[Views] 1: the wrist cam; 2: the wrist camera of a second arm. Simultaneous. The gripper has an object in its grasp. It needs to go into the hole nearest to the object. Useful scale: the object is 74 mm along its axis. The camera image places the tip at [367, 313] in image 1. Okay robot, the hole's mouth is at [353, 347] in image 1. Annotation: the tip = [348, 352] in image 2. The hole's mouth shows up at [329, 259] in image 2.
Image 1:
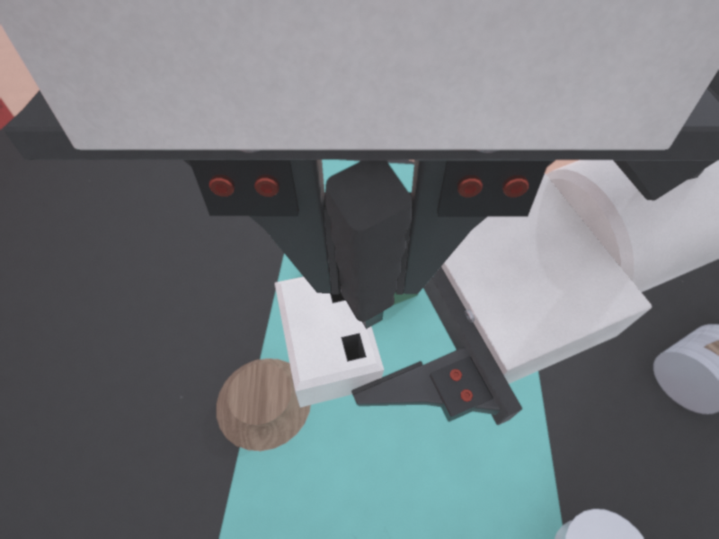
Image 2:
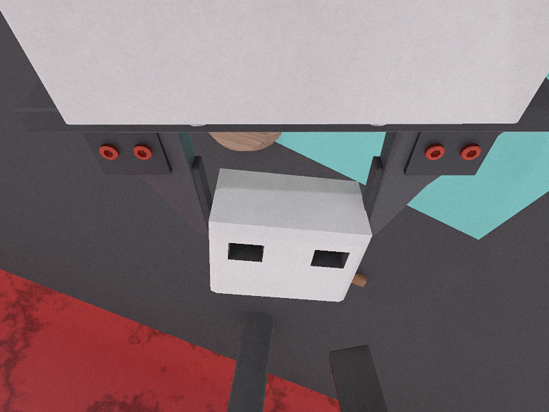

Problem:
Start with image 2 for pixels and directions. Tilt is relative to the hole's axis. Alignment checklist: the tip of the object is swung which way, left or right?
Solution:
left

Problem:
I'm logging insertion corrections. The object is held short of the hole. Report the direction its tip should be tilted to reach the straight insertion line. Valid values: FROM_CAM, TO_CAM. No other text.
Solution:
FROM_CAM

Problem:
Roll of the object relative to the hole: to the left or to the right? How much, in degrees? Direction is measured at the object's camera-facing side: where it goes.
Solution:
15 degrees left

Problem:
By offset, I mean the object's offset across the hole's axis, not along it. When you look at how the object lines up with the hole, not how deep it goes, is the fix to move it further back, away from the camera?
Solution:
Yes

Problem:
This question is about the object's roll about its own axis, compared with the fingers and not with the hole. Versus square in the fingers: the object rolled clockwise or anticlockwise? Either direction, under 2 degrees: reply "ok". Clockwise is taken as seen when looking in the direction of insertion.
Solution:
anticlockwise
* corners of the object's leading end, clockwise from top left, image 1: [353, 307], [368, 298], [381, 320], [366, 329]
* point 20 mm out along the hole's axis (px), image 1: [355, 325]
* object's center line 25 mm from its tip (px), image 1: [367, 288]
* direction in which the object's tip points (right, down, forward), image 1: [0.01, 0.35, 0.94]
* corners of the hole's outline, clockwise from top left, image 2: [315, 250], [349, 252], [343, 268], [310, 265]
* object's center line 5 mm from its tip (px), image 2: [354, 377]
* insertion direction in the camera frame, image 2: [0.01, -0.68, 0.73]
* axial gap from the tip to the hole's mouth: 27.7 mm
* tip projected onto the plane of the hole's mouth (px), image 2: [333, 251]
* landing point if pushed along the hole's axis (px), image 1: [363, 345]
